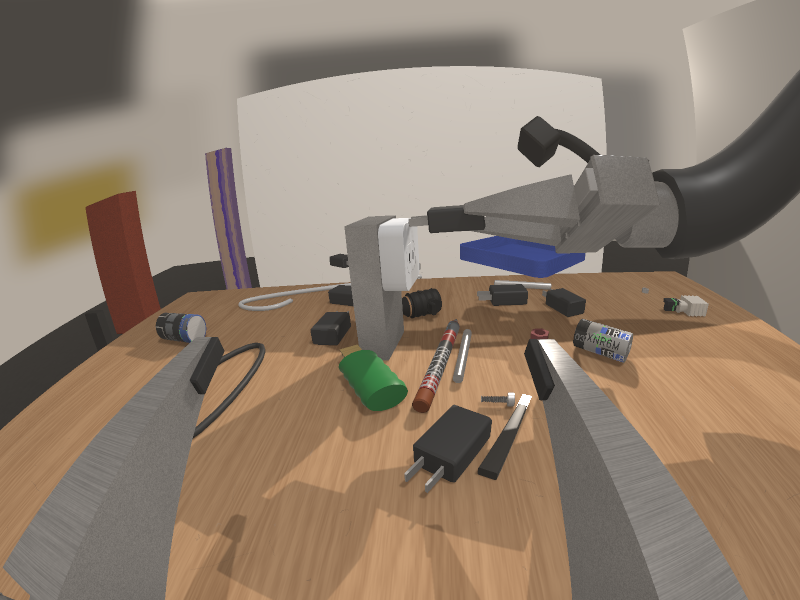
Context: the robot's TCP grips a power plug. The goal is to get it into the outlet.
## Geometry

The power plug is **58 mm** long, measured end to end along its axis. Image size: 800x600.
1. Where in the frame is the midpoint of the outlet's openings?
(411, 256)
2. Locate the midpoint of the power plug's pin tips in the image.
(409, 221)
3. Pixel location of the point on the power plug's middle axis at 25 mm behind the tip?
(441, 219)
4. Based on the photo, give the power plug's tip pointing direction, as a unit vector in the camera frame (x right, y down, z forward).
[-0.98, 0.05, 0.21]
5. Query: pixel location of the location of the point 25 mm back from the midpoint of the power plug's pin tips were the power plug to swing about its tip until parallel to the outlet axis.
(441, 220)
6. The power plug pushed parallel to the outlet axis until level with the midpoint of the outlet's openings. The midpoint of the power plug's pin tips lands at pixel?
(409, 221)
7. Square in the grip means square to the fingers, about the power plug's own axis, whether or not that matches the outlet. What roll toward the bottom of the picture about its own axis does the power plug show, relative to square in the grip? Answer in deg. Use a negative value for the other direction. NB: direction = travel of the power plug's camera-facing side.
27
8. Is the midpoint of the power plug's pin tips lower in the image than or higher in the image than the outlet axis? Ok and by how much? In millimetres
higher, 27.9 mm
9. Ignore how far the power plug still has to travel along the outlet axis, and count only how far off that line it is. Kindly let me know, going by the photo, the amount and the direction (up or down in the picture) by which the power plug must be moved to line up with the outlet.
Down, 27.9 mm
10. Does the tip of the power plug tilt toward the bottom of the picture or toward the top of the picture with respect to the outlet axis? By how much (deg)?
down, 4°
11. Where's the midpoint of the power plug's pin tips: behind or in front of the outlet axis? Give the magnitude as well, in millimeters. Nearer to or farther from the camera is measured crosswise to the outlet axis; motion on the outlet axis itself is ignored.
Hard to tell from this view: probably between 12.0 mm in front and 3.0 mm behind. A closer look or another angle would help.
